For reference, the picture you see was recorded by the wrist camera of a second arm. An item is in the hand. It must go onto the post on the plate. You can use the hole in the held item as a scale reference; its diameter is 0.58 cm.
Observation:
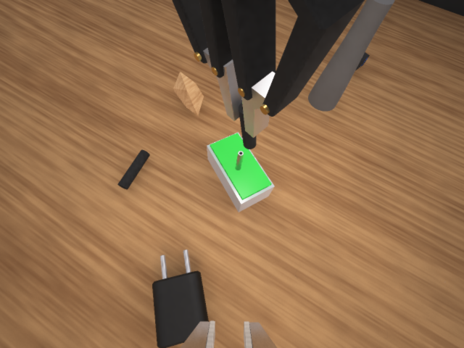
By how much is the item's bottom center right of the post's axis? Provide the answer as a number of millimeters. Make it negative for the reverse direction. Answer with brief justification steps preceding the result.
Bottom at (249, 143), post at (240, 153)
Gap along the axis ≈ 9.7 mm
Pushed straight on, it lands at (248, 150)
Its miss has a component of 6.6 px right
Scale that way ≈ 1.23 px/mm
Offset = 6.6 / 1.23 = 5.4 mm
Answer: 5.4

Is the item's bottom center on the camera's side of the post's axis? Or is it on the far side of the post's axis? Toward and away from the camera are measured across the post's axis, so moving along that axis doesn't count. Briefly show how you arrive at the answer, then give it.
Bottom at (249, 143), post at (240, 153)
Gap along the axis ≈ 9.7 mm
Pushed straight on, it lands at (248, 150)
Its miss has a component of 4.4 px away from the camera
Scale that way ≈ 1.05 px/mm
Offset = 4.4 / 1.05 = 4.2 mm
Answer: far side

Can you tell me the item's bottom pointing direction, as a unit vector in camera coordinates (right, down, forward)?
[0.12, 0.40, 0.91]
